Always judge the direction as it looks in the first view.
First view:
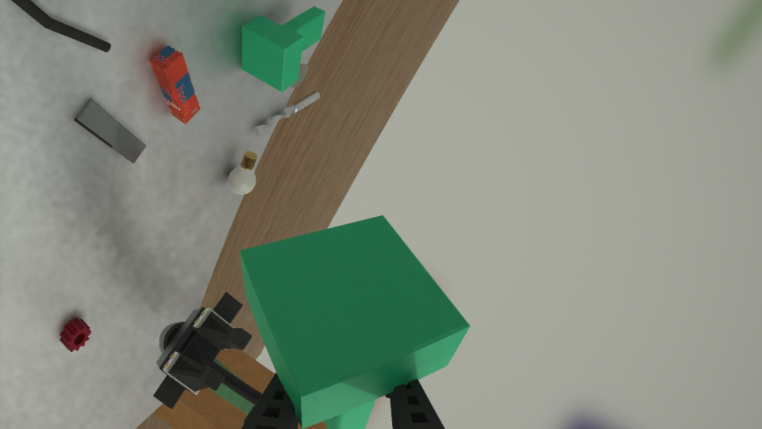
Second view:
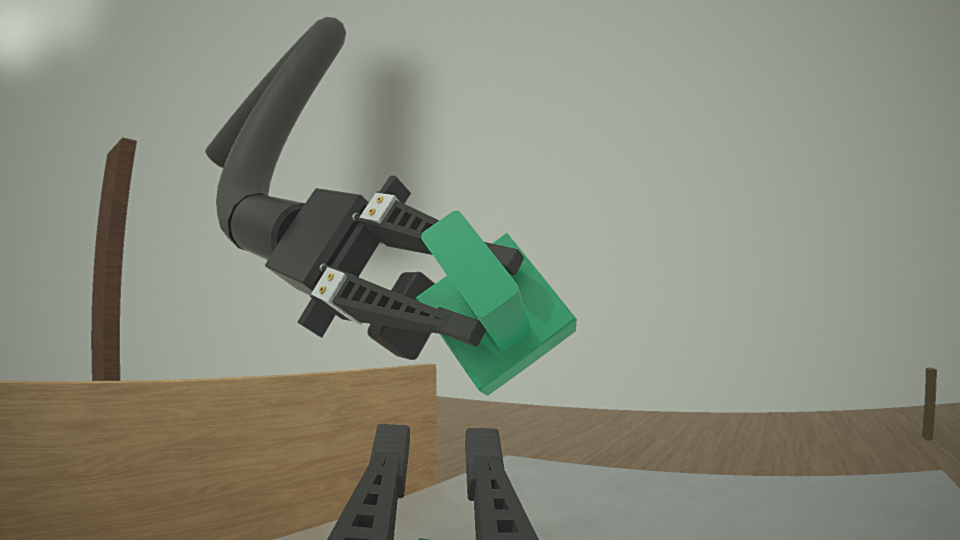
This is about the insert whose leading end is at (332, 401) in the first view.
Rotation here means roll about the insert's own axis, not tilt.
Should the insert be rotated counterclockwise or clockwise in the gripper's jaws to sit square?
Clockwise
